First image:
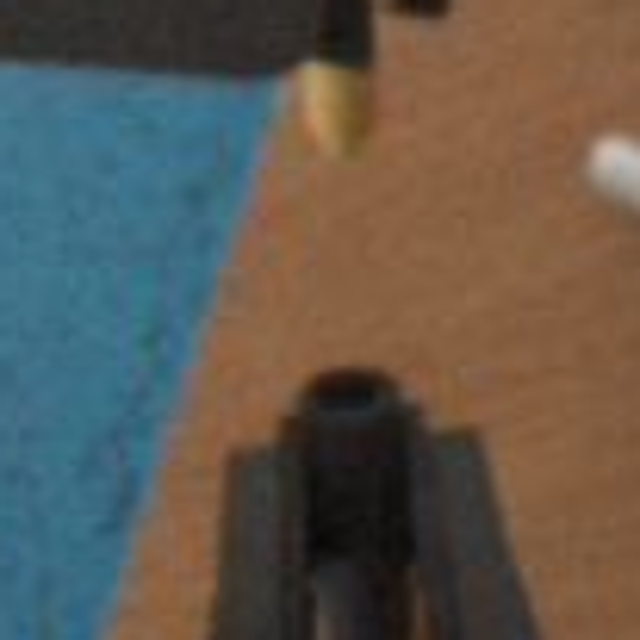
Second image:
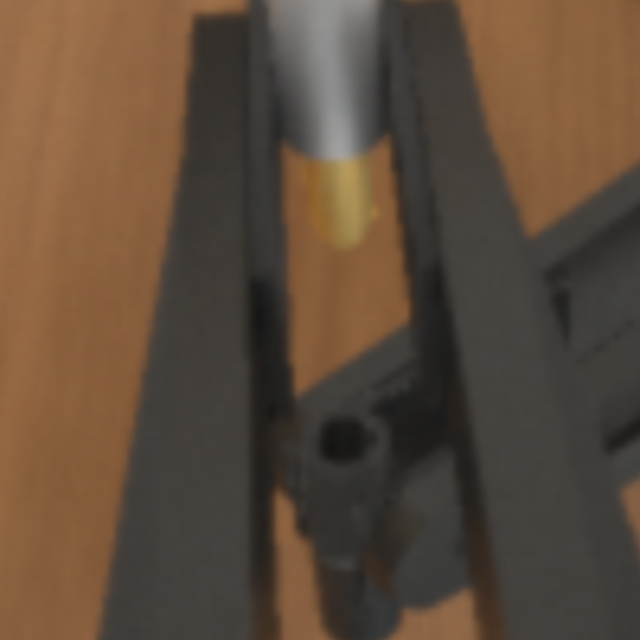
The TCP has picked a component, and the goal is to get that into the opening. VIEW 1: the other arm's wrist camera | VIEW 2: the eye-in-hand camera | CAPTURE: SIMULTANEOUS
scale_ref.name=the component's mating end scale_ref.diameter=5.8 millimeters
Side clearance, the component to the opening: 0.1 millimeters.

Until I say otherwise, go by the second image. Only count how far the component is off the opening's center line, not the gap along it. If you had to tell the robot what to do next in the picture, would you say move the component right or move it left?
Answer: I'd say move it left.

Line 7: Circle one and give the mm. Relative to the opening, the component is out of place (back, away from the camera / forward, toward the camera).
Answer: Back, away from the camera, 2.9 mm

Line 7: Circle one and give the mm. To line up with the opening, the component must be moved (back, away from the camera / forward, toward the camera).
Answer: Forward, toward the camera, 2.9 mm

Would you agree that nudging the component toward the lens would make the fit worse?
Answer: No
